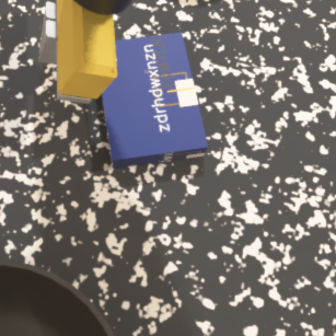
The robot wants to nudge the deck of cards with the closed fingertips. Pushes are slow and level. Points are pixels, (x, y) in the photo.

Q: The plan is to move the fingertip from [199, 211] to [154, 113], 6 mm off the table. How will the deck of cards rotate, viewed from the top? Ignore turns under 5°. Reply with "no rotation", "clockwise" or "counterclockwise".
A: no rotation
